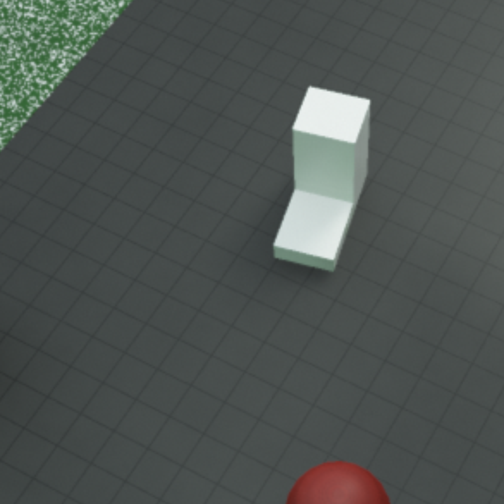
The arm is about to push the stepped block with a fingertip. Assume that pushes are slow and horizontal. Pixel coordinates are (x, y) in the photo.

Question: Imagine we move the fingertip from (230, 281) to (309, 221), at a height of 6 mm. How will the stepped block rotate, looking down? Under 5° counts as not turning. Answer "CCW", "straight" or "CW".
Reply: CCW
